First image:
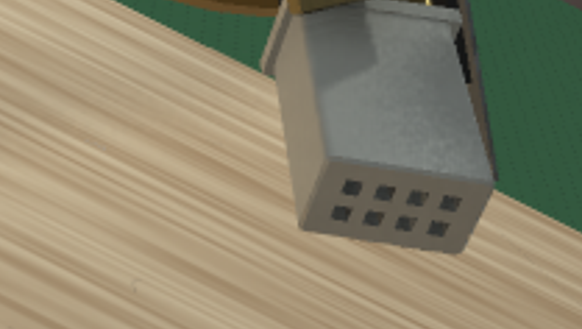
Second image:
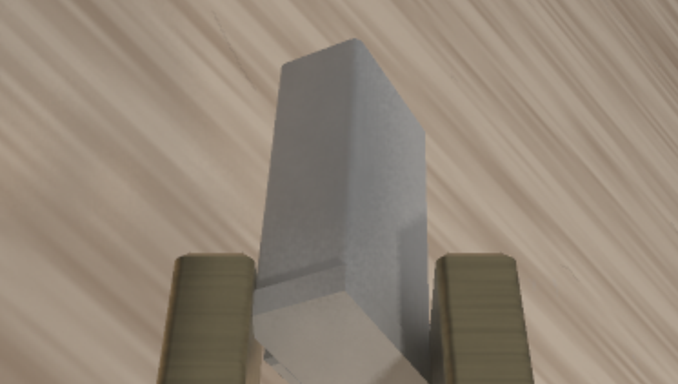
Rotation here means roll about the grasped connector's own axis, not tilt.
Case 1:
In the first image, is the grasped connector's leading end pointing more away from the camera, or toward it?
toward

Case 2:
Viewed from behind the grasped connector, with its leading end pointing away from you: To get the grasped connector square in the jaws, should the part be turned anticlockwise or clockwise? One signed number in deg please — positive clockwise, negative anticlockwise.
+28.2

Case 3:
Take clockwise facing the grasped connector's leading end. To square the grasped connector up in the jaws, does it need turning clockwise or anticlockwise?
anticlockwise

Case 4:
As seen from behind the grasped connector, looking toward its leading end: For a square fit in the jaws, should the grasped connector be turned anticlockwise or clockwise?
clockwise

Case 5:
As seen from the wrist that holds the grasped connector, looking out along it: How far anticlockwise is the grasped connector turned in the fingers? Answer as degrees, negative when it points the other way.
+28.2
